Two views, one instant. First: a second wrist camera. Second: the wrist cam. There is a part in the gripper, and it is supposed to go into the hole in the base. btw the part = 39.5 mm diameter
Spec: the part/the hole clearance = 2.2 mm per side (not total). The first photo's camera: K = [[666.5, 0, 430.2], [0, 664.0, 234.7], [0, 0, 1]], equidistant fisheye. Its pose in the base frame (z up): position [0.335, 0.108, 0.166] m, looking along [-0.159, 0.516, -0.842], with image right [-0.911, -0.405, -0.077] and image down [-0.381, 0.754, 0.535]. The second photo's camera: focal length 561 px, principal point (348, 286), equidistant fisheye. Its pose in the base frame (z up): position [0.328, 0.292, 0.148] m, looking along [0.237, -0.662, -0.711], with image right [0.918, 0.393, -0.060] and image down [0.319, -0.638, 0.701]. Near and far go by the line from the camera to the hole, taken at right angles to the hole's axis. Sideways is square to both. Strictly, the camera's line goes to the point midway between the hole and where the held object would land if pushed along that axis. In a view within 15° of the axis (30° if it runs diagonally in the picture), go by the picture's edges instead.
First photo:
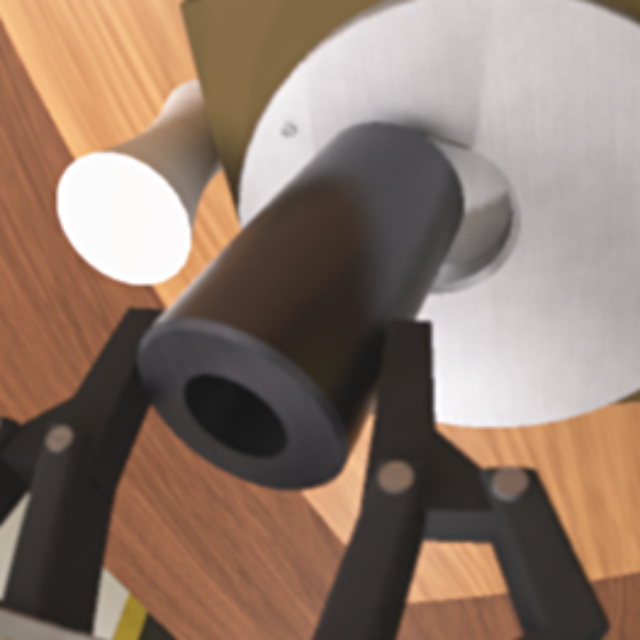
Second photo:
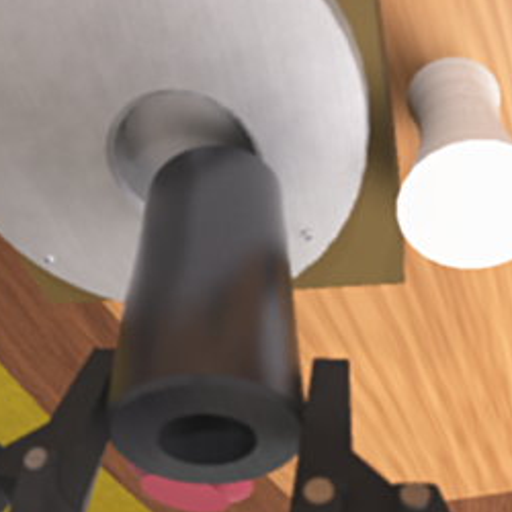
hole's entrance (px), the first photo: (428, 221)
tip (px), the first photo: (386, 195)
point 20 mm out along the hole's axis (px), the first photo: (421, 265)
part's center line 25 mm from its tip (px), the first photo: (348, 249)
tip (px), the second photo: (215, 205)
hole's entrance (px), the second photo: (182, 165)
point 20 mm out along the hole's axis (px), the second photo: (160, 206)
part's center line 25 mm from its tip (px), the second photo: (211, 263)
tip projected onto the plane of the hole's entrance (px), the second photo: (220, 194)
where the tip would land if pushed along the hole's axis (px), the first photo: (389, 185)
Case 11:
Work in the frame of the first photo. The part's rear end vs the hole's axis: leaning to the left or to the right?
left
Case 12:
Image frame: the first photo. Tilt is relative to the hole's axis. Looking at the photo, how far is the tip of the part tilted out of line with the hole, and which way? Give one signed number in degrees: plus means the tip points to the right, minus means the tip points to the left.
11°
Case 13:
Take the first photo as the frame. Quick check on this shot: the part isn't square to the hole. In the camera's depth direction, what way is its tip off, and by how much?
Toward the camera, 3°
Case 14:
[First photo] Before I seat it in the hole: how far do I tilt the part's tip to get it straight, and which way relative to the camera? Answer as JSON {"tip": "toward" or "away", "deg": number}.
{"tip": "away", "deg": 3}
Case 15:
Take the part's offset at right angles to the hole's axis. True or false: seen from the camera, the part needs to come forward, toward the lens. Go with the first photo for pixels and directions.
False
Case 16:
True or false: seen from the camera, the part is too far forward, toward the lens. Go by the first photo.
True
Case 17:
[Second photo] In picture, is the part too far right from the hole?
Yes
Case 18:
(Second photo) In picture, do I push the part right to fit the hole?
No
